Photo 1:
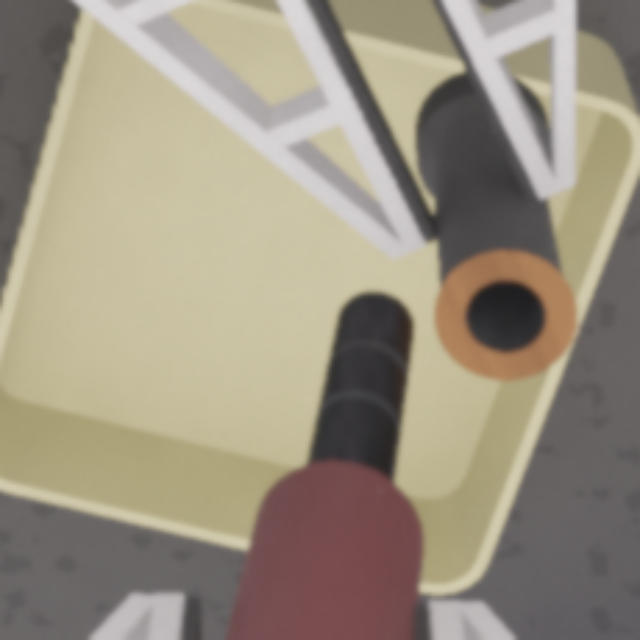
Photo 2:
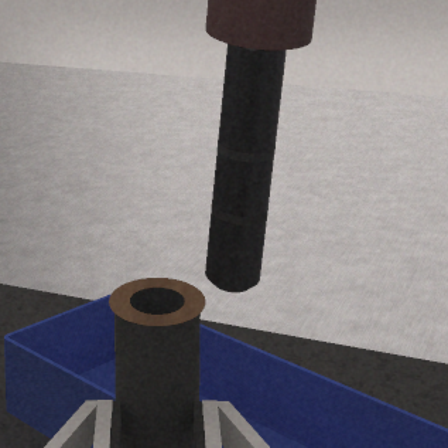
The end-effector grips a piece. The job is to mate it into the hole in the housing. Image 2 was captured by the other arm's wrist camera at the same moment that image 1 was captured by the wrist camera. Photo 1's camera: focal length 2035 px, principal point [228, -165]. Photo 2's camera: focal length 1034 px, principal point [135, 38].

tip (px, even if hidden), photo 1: [376, 320]
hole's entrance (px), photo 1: [505, 316]
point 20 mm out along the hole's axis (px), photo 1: [522, 447]
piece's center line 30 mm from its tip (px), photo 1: [338, 537]
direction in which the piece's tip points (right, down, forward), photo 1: [0.15, -0.25, 0.96]
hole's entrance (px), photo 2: [157, 301]
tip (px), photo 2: [231, 282]
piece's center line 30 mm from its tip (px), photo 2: [258, 33]
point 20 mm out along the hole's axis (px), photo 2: [157, 148]
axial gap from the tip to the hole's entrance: 6 mm
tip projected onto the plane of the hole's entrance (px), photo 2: [230, 331]
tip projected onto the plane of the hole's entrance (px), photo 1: [376, 284]
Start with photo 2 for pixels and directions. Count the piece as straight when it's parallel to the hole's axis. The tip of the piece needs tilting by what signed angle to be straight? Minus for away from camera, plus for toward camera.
+2°
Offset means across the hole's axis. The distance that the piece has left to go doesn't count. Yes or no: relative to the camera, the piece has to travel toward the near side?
No
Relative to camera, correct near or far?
Far
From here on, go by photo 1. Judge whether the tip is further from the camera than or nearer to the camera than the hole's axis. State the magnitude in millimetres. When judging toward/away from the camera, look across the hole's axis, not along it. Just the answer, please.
nearer, 3 mm
